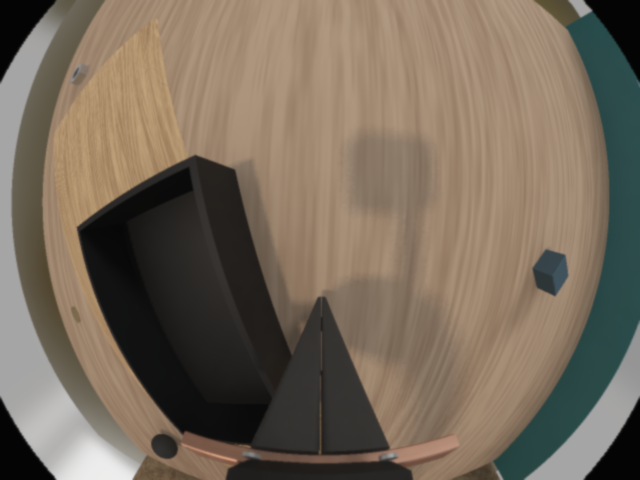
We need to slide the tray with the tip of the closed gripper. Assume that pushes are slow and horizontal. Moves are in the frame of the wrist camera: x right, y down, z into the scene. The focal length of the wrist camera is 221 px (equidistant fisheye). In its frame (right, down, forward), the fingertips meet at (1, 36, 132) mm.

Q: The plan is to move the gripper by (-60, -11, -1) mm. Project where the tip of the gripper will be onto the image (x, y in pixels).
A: (226, 279)

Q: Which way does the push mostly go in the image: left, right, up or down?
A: left

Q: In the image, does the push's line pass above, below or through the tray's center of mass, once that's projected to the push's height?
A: Above it

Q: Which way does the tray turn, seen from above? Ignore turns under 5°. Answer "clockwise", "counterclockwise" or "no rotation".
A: counterclockwise

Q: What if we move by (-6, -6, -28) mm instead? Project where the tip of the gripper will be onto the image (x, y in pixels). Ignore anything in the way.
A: (309, 302)
